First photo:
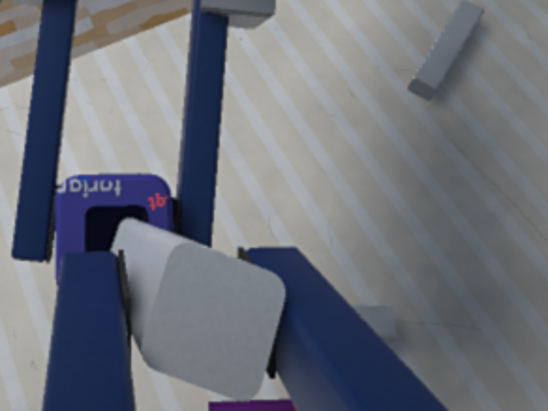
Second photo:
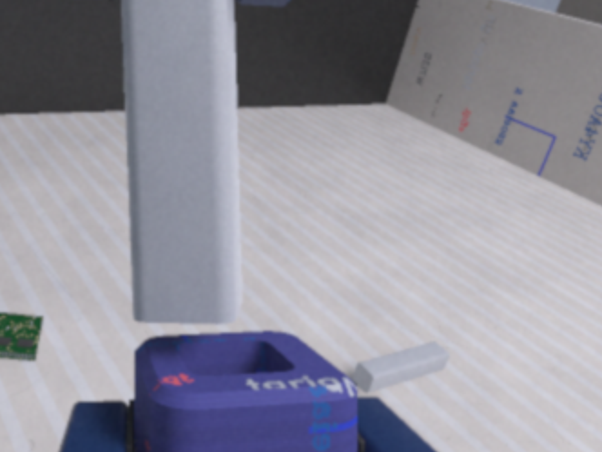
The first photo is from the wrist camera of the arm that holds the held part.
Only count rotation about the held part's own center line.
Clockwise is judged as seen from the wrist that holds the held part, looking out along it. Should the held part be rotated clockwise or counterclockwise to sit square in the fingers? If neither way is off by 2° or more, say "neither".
counterclockwise
